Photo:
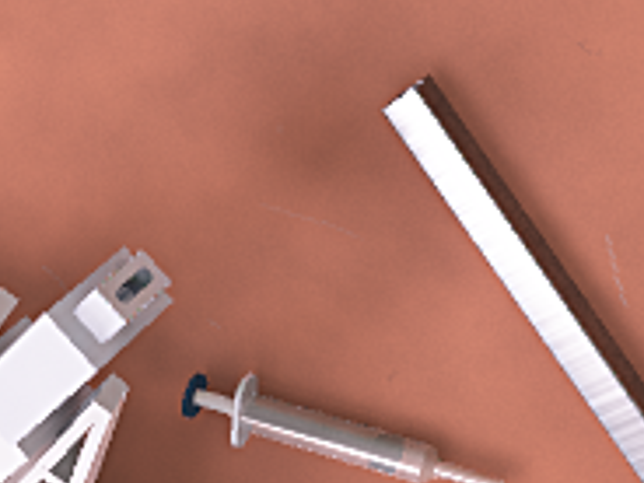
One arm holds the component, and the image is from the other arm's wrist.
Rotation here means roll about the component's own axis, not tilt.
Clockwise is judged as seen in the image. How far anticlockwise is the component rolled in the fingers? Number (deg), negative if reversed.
-10
